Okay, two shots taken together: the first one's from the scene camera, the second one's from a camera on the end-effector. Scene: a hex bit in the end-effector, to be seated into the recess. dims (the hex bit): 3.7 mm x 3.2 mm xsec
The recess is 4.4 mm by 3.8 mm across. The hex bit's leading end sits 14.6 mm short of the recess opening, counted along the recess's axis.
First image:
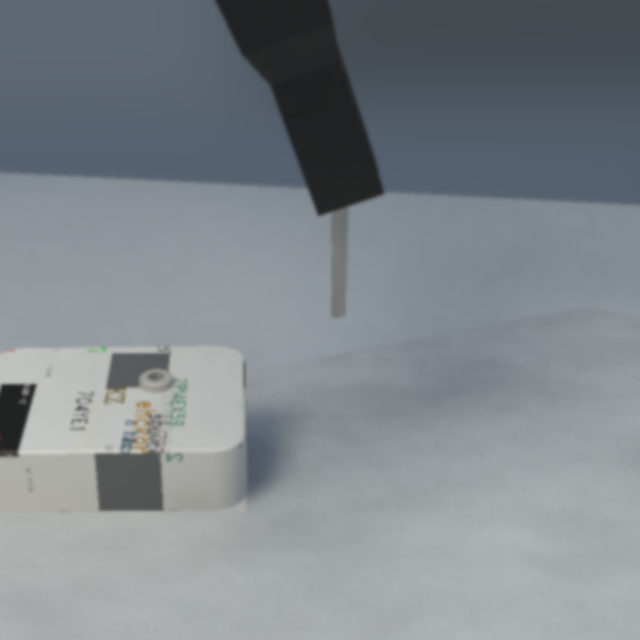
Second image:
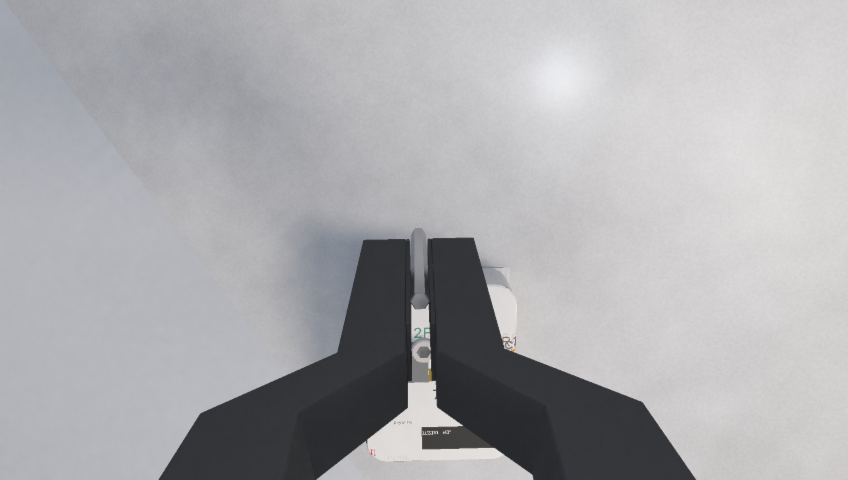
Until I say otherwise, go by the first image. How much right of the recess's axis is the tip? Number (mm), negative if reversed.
41.1
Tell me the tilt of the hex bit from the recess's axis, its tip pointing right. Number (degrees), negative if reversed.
0.0
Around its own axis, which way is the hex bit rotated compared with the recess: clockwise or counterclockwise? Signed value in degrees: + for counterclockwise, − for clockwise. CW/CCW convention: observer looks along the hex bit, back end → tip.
0.0
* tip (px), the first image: (338, 315)
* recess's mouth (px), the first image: (156, 376)
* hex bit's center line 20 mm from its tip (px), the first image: (340, 231)
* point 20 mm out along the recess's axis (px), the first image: (151, 297)
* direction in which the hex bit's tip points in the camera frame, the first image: [0.04, 0.87, 0.49]
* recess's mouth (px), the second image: (423, 352)
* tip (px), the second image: (418, 234)
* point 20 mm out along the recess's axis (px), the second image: (424, 387)
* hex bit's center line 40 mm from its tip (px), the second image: (419, 290)
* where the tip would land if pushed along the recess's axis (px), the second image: (418, 220)
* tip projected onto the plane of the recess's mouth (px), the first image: (336, 372)
